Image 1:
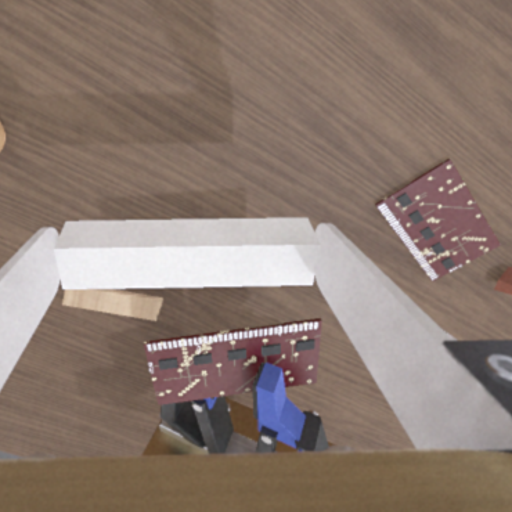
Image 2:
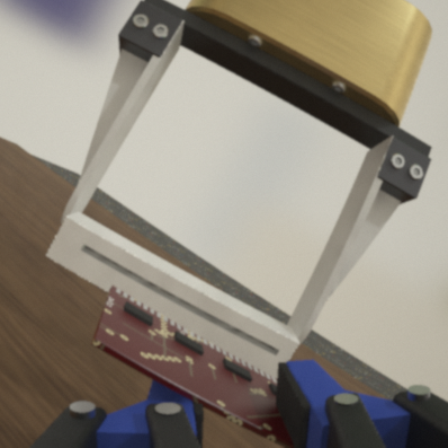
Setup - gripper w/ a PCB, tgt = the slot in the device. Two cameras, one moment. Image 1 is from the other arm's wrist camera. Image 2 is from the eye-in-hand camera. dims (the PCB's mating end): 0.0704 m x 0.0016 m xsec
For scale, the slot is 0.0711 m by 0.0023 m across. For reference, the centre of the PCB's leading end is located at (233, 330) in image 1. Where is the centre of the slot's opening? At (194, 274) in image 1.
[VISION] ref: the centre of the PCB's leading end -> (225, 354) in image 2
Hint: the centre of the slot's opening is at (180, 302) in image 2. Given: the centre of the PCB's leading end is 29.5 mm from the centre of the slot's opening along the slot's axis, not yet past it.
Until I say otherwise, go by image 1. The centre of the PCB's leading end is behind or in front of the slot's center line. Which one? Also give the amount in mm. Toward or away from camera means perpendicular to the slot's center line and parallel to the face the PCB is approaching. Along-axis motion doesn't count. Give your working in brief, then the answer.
Image 1: leading end at (233, 330), slot at (194, 274)
Image 2: leading end at (225, 354), slot at (180, 302)
Let g be the gap along the axis, d the offset away from image 1's camera, and s the offset to the right in image 1
s ≈ 14.9 mm
In image 1 it looks 21.4 mm out along the axis: 0.73 g - 0.68 d + 0.05 s = 21.4
In image 2 it looks 11.7 mm out along the axis: 0.24 g + 0.94 d + 0.23 s = 11.7
Solving: g = 29.5 mm, d = 1.3 mm
Final answer: 1.3 mm behind
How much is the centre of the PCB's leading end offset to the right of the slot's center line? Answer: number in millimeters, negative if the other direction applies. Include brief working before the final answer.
Leading end at (233, 330), slot at (194, 274)
Gap along the axis ≈ 29.5 mm
Pushed straight in, it lands at (236, 274)
Its miss has a component of 42.3 px to the right
Scale that way ≈ 2.83 px/mm
Offset = 42.3 / 2.83 = 14.9 mm
Final answer: 14.9
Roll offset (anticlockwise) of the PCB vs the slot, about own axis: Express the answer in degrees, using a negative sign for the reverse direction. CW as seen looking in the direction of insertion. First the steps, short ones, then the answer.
Across its leading end, its midline runs from (147, 342) to (317, 319)
Matched to the slot, that would run from (147, 338) to (319, 323)
So it's rolled about 3° clockwise
Final answer: -3
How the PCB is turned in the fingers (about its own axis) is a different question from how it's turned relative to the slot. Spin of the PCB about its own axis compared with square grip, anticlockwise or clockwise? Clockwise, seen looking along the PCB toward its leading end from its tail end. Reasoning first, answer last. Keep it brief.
Across its leading end, its midline runs from (147, 342) to (317, 319)
Square in the fingers, that would run from (160, 305) to (321, 361)
So it's rolled about 32° clockwise
Final answer: Clockwise
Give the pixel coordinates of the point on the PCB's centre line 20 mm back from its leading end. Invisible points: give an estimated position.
(235, 363)
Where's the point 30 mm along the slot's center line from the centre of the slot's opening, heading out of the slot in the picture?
(194, 332)
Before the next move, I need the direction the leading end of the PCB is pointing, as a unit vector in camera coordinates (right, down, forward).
[-0.10, -0.87, -0.49]
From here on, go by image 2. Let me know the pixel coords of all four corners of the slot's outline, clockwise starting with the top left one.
(85, 245), (277, 349), (274, 355), (82, 251)
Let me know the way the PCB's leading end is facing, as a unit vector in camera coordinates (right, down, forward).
[0.00, 0.00, 1.00]
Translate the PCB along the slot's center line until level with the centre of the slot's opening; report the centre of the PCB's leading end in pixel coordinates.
(222, 324)
